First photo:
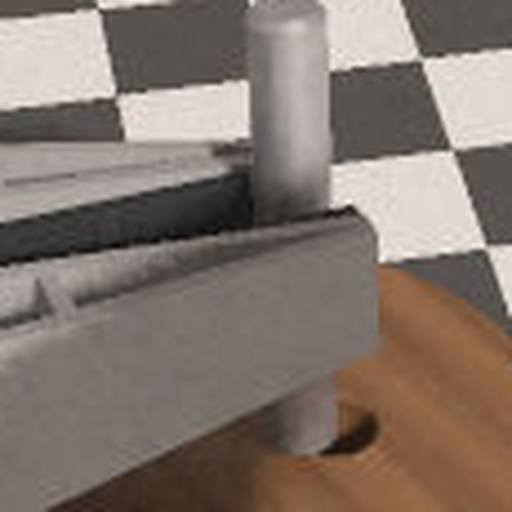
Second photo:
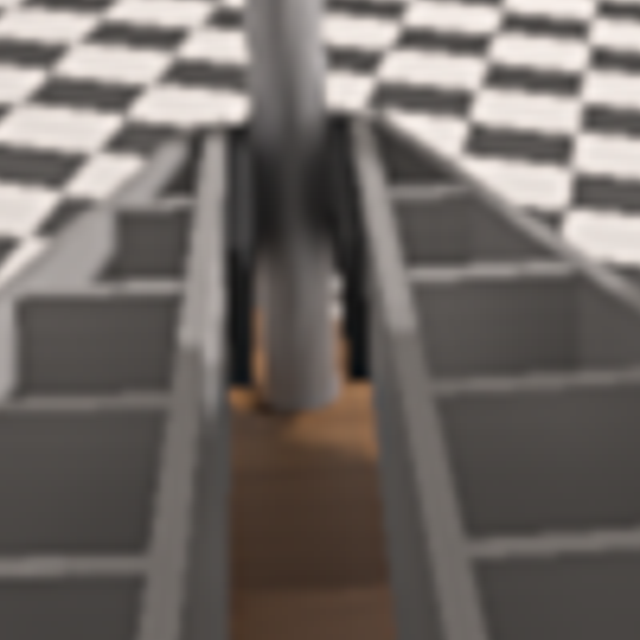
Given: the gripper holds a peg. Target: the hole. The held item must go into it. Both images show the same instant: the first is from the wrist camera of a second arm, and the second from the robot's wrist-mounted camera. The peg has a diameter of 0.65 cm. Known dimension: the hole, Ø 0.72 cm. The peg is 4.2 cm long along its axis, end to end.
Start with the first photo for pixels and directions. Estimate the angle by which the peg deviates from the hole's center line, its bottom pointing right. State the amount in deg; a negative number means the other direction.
0
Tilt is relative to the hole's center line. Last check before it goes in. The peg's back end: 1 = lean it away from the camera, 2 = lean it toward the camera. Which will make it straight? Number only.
2
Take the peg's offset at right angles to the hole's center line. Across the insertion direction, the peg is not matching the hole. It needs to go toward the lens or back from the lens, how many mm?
Back from the lens, 3 mm.
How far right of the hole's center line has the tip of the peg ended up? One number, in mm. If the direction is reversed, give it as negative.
-3
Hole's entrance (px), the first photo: [334, 425]
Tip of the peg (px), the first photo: [300, 439]
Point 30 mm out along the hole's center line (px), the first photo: [328, 149]
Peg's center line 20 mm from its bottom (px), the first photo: [293, 241]
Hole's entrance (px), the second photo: [274, 396]
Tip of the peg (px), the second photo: [301, 402]
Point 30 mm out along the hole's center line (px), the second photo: [297, 74]
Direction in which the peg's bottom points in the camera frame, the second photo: [0.05, 0.97, 0.25]
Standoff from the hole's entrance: 2 mm
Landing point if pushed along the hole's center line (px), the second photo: [299, 418]
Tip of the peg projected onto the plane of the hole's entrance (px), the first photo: [300, 452]
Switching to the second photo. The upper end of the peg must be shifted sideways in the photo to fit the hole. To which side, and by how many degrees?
Right, 6°
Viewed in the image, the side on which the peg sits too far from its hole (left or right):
Right
